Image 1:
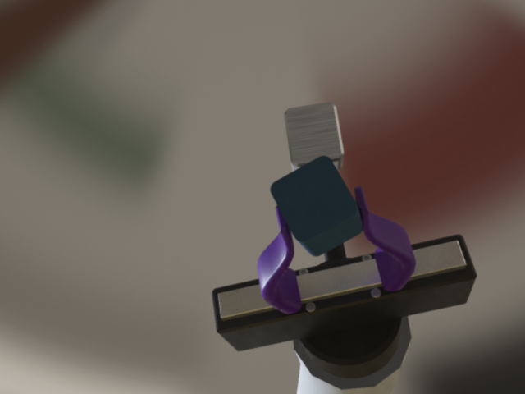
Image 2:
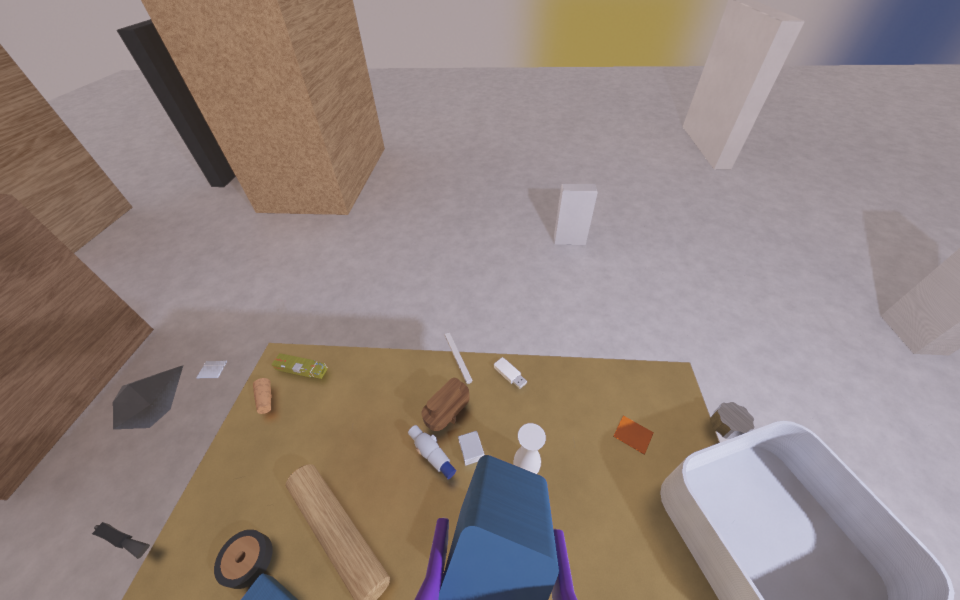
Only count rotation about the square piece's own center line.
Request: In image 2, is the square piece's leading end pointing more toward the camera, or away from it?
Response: away
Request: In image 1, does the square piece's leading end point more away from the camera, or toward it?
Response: toward
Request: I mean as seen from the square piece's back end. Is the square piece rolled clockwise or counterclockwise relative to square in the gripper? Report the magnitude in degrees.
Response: clockwise, 15°
